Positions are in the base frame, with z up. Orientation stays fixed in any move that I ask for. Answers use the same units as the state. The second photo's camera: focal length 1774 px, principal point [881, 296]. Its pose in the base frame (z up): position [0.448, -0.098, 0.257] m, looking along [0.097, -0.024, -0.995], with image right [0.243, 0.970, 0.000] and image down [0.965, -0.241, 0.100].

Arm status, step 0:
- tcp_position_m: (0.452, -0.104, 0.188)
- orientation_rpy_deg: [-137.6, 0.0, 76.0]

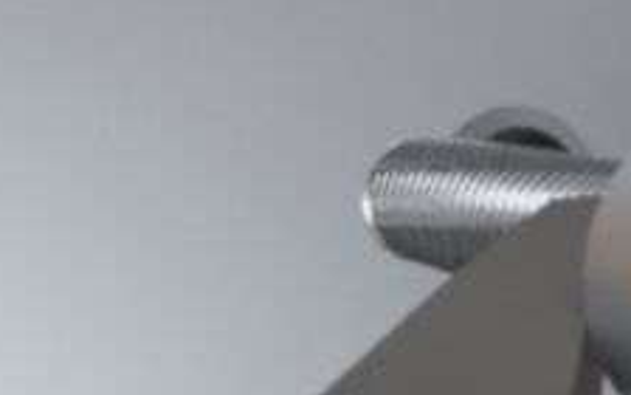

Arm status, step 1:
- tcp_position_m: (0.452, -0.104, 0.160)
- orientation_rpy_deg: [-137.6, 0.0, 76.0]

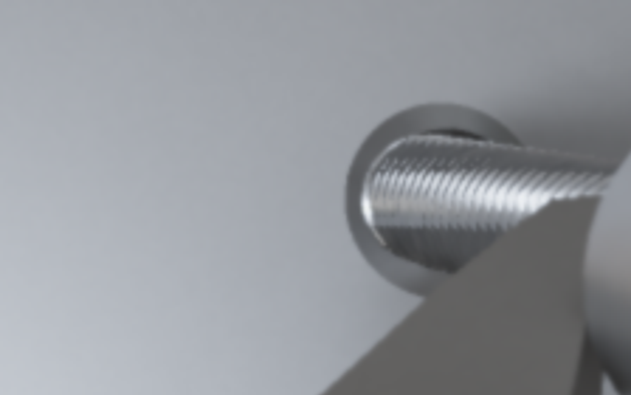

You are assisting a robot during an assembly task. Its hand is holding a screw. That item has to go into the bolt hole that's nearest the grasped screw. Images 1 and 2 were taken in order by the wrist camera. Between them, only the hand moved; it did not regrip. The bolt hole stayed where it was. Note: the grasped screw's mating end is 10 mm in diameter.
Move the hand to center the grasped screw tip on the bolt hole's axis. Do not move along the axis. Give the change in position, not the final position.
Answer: (0.001, 0.000, 0.000)

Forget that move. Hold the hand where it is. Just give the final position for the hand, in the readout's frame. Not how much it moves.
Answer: (0.452, -0.104, 0.160)
